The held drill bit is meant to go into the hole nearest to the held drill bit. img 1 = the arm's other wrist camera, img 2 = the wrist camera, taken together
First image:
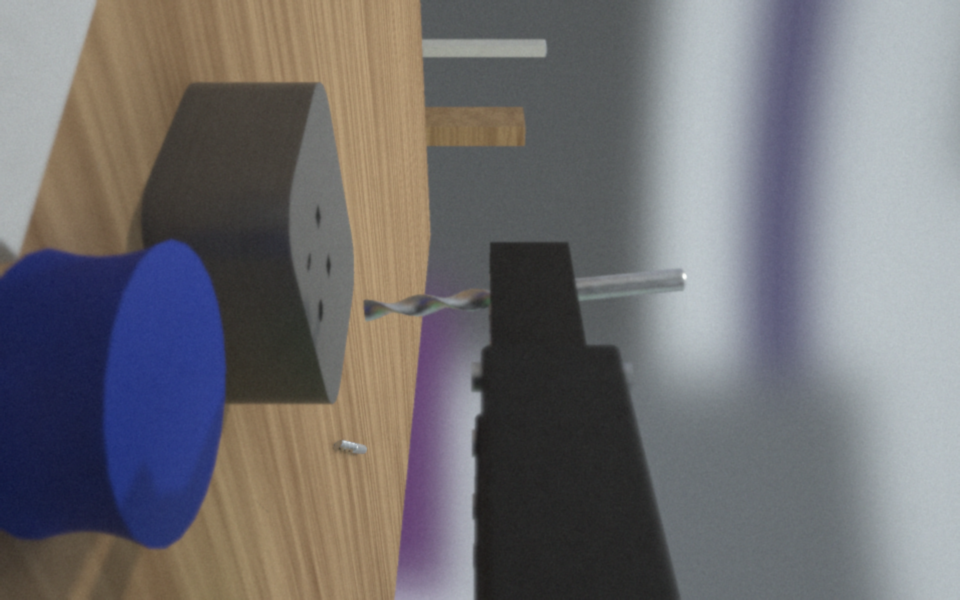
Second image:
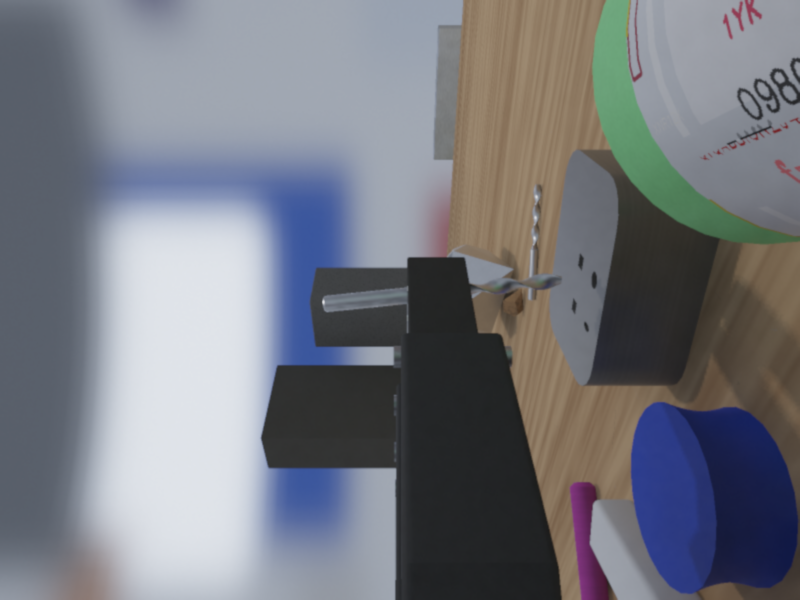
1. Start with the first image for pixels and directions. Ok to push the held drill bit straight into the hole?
Not yet. Swing the held drill bit's tail end 6 degrees down in the image and 5 degrees farther from the camera, pivoting on its leading end. Then push it straight in.
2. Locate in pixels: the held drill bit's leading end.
(364, 310)
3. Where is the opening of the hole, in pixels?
(320, 310)
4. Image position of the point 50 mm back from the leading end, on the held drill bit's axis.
(583, 289)
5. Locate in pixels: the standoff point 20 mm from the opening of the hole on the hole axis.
(408, 310)
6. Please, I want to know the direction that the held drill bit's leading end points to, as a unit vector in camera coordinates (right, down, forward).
[-0.99, 0.10, 0.08]
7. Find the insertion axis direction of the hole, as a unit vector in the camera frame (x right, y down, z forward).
[-1.00, 0.00, 0.00]
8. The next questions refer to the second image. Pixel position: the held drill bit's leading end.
(560, 280)
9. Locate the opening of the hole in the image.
(594, 280)
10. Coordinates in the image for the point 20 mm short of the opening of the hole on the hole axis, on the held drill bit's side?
(527, 280)
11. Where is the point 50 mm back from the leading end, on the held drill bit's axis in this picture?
(395, 296)
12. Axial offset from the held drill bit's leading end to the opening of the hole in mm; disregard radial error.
10 mm
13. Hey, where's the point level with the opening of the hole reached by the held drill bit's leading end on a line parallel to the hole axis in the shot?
(594, 280)
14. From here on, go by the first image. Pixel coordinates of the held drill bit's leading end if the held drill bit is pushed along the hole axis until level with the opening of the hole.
(320, 310)
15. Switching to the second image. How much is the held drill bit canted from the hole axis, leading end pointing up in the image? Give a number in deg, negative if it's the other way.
6
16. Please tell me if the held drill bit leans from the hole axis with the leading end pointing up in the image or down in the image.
Up
